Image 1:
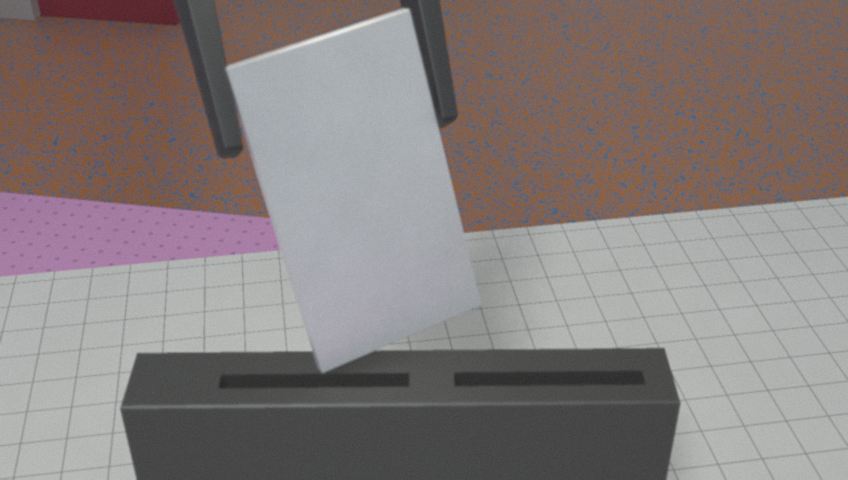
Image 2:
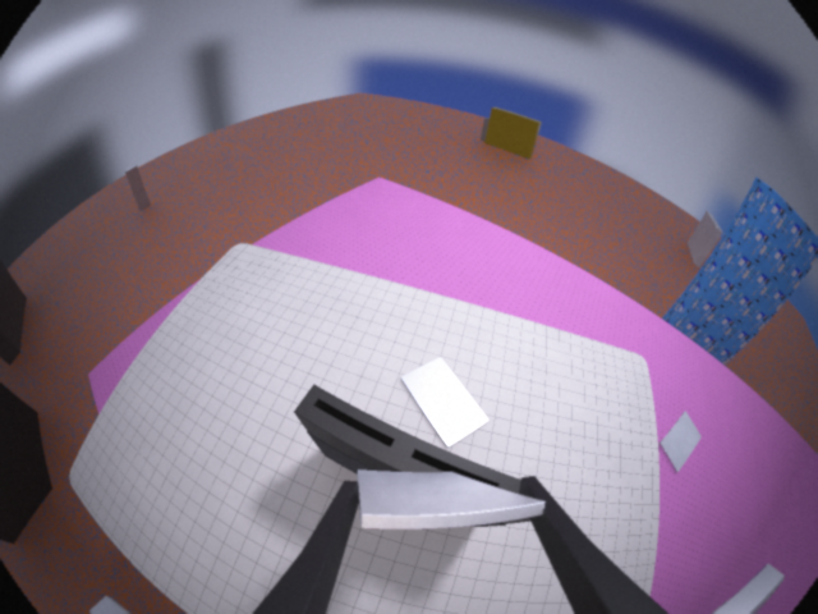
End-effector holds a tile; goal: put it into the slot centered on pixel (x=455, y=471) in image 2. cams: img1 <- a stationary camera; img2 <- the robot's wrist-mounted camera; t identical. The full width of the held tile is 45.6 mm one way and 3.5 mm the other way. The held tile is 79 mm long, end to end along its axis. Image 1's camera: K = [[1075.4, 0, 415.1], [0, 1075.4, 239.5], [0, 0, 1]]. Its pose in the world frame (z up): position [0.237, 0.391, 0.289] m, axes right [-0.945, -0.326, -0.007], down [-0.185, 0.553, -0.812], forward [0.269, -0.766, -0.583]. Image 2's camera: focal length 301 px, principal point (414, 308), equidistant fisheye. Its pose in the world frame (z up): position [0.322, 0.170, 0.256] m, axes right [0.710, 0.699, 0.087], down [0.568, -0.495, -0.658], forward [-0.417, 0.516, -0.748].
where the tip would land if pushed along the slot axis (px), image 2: (405, 476)
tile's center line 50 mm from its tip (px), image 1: (350, 155)
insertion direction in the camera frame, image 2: [-0.09, 0.66, 0.75]

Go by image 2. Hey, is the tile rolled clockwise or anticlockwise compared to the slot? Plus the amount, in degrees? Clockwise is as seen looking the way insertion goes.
anticlockwise, 25°
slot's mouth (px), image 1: (314, 380)
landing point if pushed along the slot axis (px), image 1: (401, 345)
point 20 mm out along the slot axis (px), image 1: (309, 318)

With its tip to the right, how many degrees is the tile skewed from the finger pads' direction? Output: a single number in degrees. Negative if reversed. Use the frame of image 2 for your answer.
-12
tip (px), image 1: (401, 336)

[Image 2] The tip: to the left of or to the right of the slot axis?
left
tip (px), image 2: (405, 475)

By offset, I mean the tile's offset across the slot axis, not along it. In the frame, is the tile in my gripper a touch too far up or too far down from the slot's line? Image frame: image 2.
down

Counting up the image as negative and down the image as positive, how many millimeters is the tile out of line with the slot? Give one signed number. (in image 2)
+2.5 mm
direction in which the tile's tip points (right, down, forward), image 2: [-0.19, 0.39, 0.90]
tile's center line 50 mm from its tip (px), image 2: (431, 496)
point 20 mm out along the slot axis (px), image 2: (465, 463)

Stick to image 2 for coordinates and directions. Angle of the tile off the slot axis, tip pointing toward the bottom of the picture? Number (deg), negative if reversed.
-18

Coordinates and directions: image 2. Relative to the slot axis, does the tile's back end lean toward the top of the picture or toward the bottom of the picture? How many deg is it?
down, 18°
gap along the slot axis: 3.1 mm
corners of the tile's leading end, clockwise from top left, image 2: (357, 469), (451, 472), (451, 478), (357, 476)

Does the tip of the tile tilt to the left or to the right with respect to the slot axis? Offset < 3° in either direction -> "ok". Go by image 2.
left

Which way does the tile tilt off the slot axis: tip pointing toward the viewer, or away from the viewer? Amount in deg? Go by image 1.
toward, 14°

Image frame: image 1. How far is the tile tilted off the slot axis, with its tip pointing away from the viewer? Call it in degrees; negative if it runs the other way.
-14
